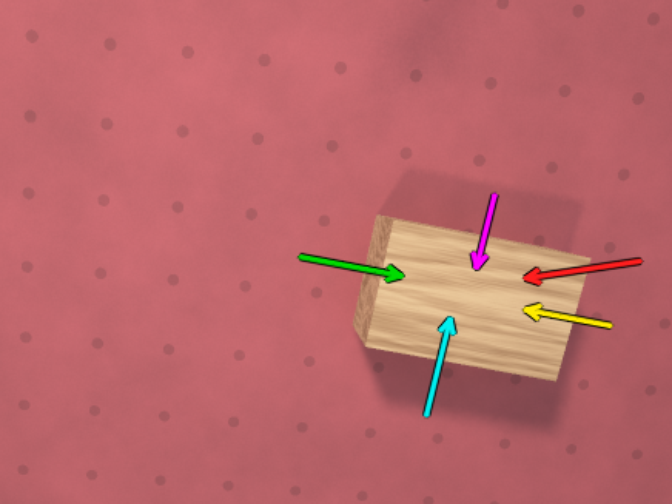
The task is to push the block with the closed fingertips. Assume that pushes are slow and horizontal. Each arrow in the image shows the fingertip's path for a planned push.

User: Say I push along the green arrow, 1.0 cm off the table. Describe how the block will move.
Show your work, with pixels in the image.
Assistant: The push goes from [301, 256] to [400, 275].
In the image, it goes mostly right.
The center of mass is at [462, 294]. Projected to the push's height, it's at [455, 290].
The push's line passes through the center of mass.
Pushing right, through the center of mass, slides it with almost no turn.
Answer: It slides along with almost no turn.
